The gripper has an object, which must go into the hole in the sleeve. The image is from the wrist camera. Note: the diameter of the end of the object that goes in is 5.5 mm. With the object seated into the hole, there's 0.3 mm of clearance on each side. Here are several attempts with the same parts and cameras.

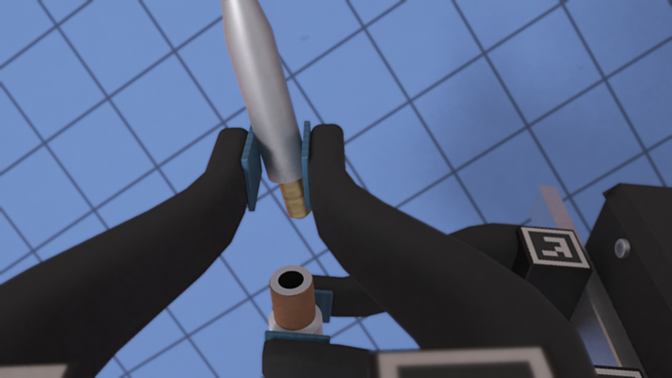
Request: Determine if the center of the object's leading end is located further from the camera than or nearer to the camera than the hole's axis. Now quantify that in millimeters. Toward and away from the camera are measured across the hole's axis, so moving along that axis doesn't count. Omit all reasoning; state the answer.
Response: Further, 0.4 mm

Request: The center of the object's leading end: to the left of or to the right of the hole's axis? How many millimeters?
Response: Right, 3.8 mm

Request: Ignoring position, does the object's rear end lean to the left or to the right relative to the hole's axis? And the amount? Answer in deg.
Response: Left, 9°

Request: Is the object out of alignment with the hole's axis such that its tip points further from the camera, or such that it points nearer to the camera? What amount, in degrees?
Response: Nearer, 4°

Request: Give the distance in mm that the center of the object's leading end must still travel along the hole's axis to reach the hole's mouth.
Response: 19.1 mm

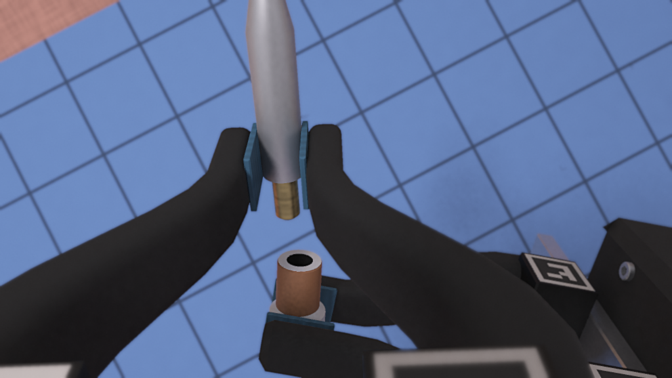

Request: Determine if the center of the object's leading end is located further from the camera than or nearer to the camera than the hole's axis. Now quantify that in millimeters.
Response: Nearer, 2.1 mm

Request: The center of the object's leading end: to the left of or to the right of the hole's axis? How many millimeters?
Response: Left, 3.1 mm

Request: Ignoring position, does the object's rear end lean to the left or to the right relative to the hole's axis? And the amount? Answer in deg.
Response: Left, 6°

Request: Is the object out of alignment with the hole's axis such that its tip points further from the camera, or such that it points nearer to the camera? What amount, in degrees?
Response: Further, 9°

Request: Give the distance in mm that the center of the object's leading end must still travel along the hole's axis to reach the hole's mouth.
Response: 12.3 mm

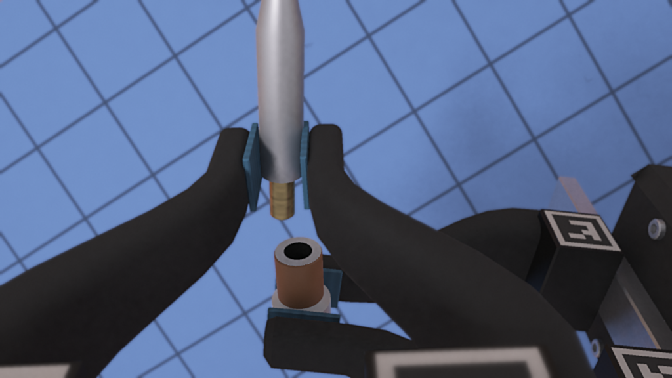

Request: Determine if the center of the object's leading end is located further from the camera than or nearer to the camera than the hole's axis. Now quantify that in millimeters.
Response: Further, 6.1 mm

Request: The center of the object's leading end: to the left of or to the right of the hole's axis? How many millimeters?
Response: Left, 2.8 mm

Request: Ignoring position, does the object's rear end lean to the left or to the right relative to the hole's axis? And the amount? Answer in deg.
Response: Right, 3°

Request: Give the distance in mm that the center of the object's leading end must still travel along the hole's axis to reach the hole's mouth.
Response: 5.4 mm

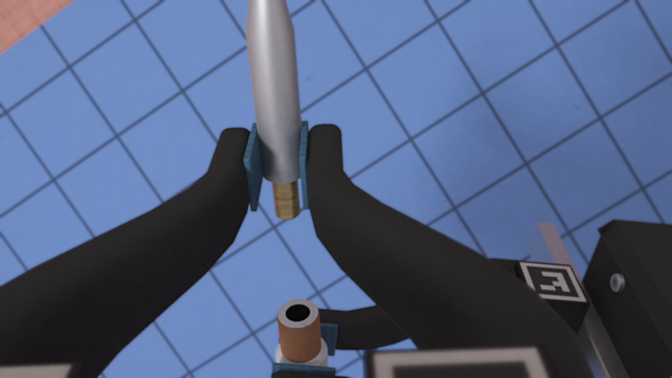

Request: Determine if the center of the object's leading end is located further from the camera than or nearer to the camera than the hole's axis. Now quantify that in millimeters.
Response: 0.0 mm

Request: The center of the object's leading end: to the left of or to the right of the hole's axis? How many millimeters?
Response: 0.0 mm

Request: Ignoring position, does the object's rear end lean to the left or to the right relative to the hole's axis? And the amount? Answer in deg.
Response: 0°

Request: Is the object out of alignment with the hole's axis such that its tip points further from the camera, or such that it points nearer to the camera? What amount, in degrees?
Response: 0°

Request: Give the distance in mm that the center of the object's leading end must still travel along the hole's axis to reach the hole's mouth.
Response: 29.3 mm

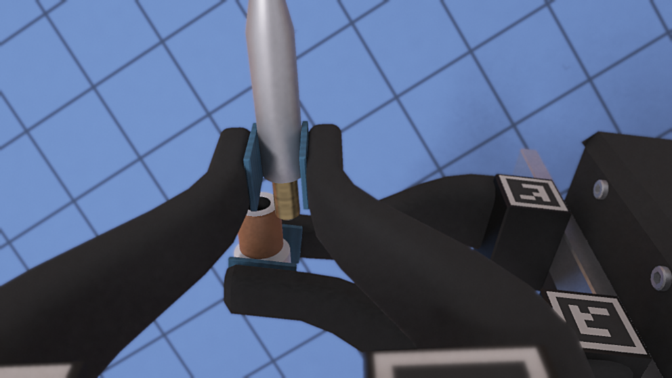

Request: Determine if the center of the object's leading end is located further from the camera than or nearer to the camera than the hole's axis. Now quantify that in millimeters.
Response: Nearer, 6.8 mm

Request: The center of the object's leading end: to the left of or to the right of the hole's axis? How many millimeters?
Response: Right, 6.6 mm

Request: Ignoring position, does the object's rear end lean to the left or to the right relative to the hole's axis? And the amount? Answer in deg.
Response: Left, 2°

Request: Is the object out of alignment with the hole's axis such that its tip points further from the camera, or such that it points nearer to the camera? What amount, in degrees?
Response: 0°

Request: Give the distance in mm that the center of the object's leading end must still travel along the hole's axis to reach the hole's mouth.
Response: 0.7 mm

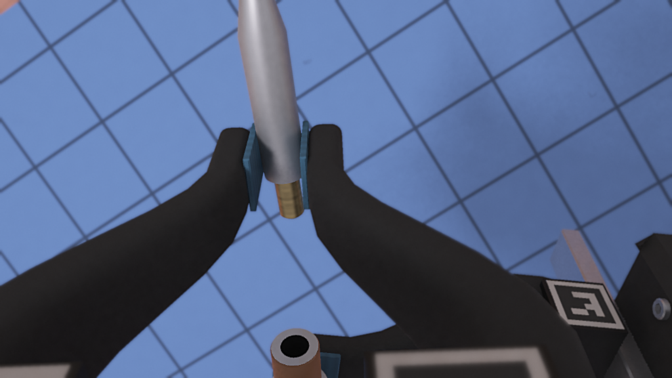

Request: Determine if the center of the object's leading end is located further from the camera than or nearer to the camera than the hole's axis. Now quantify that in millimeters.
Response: Further, 19.5 mm

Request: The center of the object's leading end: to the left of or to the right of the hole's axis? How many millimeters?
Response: Right, 2.1 mm

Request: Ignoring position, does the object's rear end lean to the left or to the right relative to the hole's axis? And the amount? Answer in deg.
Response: Left, 4°

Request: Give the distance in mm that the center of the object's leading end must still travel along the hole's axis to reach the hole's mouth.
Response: 20.3 mm

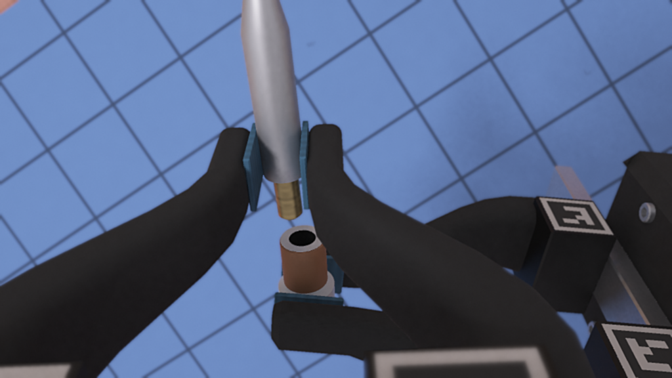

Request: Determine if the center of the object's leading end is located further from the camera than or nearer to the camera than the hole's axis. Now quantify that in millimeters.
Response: Nearer, 0.5 mm

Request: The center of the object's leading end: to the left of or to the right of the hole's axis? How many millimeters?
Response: Left, 2.1 mm

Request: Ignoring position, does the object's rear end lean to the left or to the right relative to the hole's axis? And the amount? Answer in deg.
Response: Left, 2°

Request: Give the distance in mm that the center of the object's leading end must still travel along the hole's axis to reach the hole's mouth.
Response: 6.9 mm

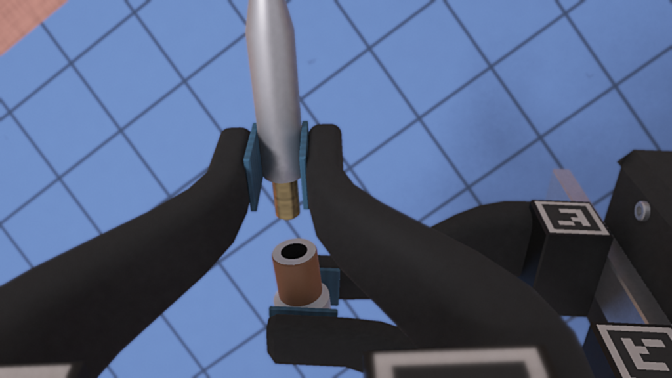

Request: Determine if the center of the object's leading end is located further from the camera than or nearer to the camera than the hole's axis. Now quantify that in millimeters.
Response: Nearer, 0.2 mm

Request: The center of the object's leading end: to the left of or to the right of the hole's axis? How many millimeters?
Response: Left, 0.1 mm

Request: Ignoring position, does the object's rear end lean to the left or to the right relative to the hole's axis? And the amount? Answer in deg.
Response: Right, 3°

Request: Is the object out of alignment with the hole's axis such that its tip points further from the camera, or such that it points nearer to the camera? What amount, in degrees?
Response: Further, 2°

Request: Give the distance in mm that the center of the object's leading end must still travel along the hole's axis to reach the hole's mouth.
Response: 10.0 mm
